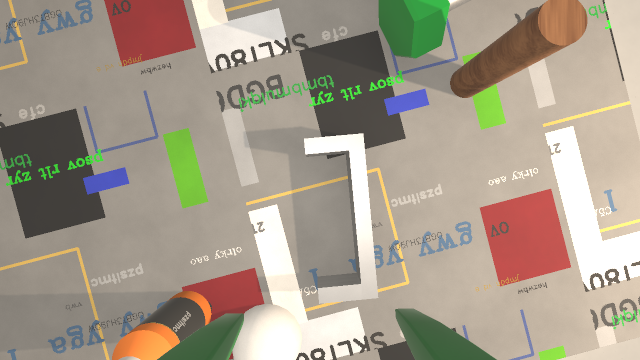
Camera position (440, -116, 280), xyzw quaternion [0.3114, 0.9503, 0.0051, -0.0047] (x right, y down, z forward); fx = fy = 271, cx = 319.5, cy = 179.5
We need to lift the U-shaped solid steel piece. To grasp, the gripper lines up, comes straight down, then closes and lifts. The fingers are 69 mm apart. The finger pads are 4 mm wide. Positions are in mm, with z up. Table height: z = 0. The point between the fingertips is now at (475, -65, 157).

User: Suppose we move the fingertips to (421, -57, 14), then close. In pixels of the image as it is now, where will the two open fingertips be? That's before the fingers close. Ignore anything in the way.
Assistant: (331, 215) and (401, 214)

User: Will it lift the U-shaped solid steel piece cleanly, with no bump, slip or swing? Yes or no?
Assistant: Yes
